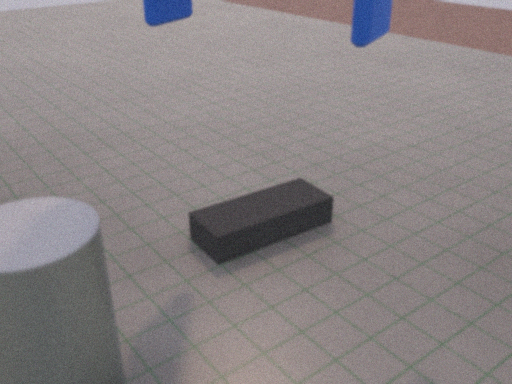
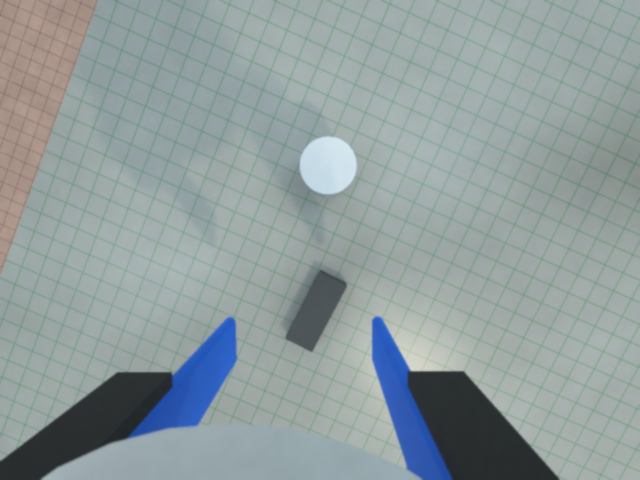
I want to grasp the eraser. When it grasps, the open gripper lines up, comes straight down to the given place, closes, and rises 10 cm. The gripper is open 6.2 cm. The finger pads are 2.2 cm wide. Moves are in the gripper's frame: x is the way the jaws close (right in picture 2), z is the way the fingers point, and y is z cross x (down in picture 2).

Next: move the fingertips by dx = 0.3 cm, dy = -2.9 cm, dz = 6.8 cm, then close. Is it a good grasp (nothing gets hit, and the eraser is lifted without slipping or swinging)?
No

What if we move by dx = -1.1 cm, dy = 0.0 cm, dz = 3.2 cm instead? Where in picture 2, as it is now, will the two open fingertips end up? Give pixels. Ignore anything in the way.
(233, 317) and (343, 316)

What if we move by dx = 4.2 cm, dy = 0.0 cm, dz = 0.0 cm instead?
(328, 339) and (464, 338)

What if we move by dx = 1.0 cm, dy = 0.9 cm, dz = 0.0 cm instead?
(259, 358) and (393, 358)

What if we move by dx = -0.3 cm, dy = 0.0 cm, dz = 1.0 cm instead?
(235, 332) and (361, 331)
